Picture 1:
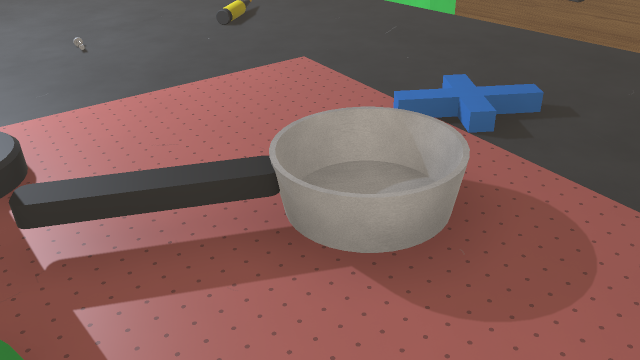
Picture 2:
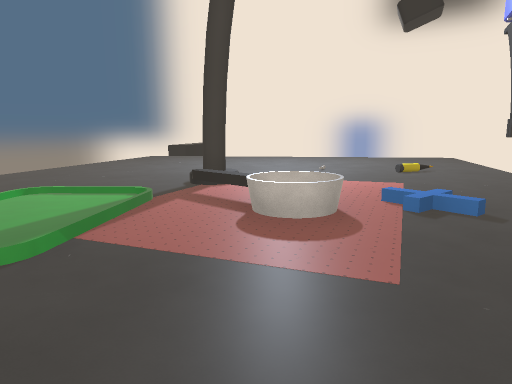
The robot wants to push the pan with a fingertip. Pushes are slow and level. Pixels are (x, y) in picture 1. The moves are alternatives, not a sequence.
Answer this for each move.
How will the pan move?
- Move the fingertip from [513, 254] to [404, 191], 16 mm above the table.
It slides, and turns counterclockwise by about 15° (seen from above).
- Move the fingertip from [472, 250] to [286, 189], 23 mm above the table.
It slides, and turns clockwise by about 35° (seen from above).
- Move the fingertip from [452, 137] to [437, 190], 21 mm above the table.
It slides, and turns clockwise by about 35° (seen from above).
